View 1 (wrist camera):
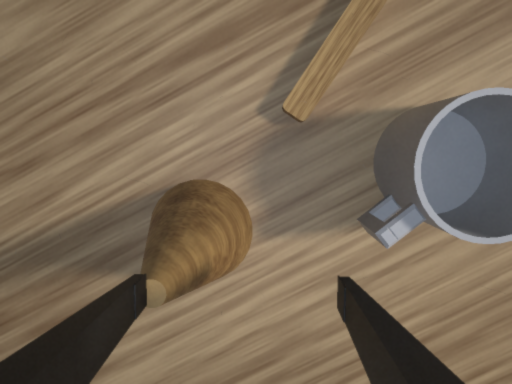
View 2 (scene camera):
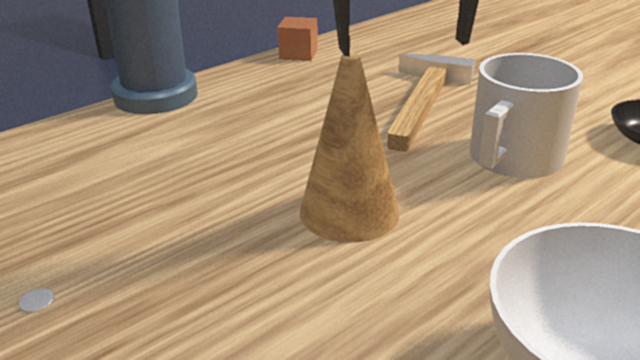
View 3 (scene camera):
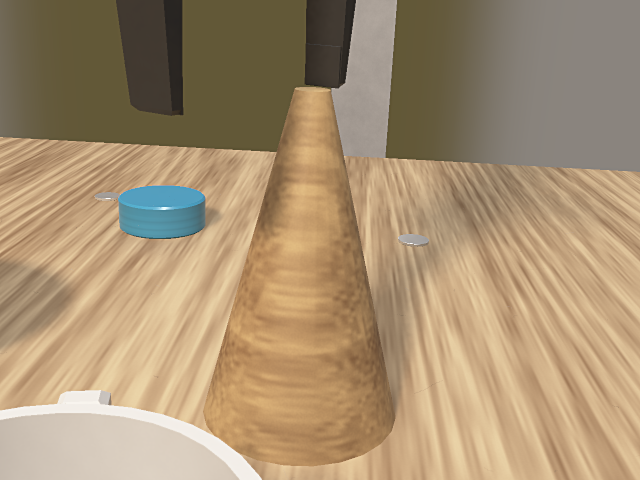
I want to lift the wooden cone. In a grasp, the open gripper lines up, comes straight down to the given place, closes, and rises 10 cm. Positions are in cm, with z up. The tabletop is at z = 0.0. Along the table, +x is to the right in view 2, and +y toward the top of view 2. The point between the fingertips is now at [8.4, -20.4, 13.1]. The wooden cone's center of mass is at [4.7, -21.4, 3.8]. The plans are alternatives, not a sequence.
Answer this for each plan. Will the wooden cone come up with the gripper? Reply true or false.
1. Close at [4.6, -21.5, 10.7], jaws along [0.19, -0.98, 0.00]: true
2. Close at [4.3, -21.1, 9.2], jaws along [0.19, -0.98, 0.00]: true
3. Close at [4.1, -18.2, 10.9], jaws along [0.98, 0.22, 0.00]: false
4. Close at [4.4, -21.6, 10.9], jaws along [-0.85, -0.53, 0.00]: true
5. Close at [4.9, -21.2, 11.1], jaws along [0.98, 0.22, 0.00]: true
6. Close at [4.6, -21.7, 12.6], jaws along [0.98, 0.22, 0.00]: true
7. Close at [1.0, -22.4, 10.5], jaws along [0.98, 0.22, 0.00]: false
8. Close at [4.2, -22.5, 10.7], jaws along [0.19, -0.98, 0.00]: true
